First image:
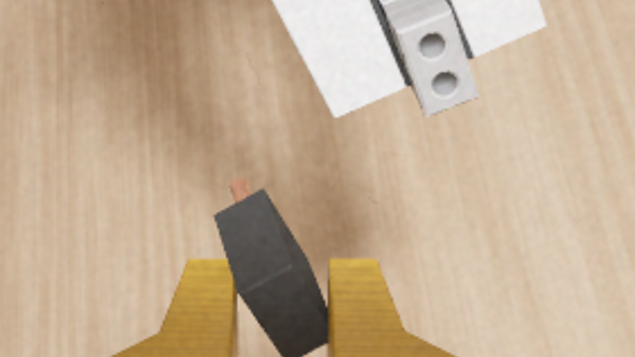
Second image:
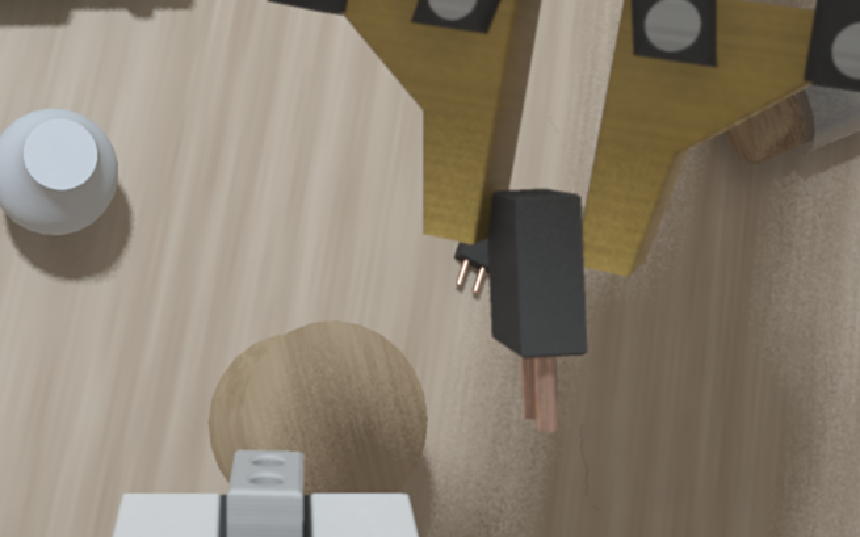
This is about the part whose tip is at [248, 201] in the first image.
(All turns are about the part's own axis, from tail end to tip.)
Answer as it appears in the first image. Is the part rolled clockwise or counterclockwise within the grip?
counterclockwise
